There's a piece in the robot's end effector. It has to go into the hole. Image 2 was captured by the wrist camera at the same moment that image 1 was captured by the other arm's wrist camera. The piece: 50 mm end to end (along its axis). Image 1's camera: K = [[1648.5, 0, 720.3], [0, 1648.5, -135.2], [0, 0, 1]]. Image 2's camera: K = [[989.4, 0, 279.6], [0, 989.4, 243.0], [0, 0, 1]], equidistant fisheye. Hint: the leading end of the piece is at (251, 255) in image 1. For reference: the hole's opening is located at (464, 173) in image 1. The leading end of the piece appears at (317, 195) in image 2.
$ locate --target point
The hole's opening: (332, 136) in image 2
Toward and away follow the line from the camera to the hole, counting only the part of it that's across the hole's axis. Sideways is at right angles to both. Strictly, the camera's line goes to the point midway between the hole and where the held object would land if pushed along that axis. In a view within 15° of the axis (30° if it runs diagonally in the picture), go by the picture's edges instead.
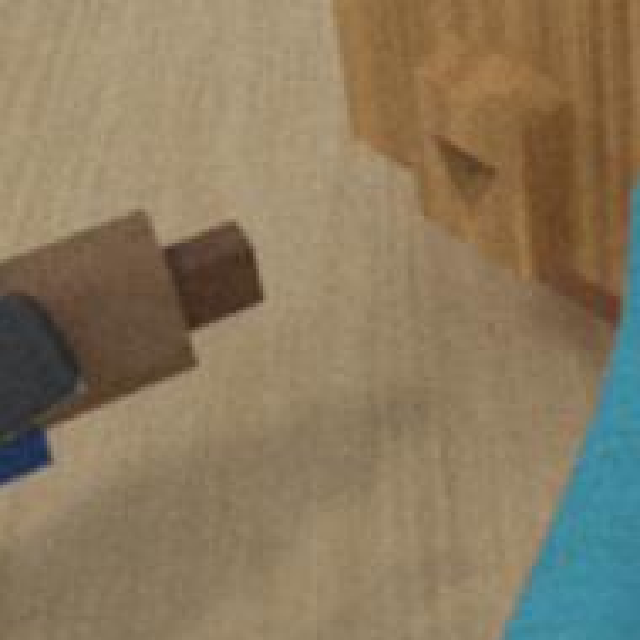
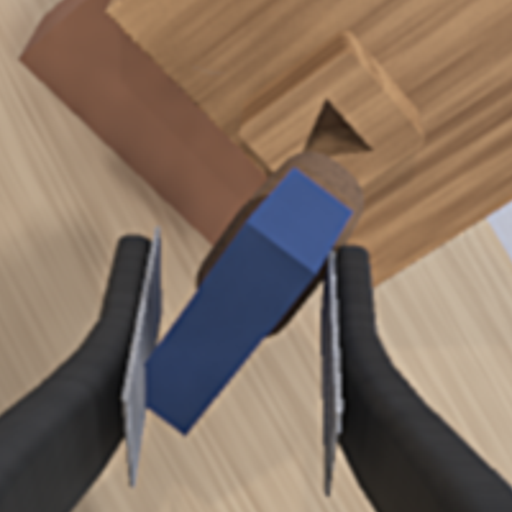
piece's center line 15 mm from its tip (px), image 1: (138, 300)
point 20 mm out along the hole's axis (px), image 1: (353, 244)
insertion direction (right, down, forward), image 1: [0.65, -0.35, 0.67]
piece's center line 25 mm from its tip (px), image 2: (274, 254)
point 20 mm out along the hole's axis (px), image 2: (336, 193)
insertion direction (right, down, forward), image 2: [0.01, -0.58, 0.82]
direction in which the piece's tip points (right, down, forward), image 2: [0.27, -0.36, 0.89]
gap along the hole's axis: 31 mm
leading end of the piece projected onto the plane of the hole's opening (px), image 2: (314, 106)
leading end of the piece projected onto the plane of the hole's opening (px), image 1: (430, 146)
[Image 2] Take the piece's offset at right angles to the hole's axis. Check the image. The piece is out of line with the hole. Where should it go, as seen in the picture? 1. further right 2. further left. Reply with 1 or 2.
1
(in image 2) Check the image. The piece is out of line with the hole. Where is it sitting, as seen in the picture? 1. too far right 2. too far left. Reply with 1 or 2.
2
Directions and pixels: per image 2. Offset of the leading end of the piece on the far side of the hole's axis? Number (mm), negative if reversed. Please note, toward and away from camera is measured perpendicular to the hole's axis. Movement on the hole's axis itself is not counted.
-7
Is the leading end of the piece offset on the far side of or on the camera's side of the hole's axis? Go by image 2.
camera's side
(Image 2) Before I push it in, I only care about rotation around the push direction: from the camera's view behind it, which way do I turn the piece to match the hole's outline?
Clockwise
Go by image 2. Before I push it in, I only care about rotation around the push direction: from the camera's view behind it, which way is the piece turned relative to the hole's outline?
Counterclockwise
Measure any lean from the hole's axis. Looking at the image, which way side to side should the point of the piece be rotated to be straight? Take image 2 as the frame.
Left
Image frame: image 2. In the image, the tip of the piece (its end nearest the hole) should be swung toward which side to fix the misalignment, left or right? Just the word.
left
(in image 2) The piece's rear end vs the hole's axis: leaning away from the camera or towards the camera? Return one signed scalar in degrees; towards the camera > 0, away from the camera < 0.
14.1
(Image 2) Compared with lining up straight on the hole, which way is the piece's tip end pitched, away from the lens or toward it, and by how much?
Away from the lens, 14.1°
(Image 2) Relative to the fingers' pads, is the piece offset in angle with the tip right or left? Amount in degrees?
15.6° right
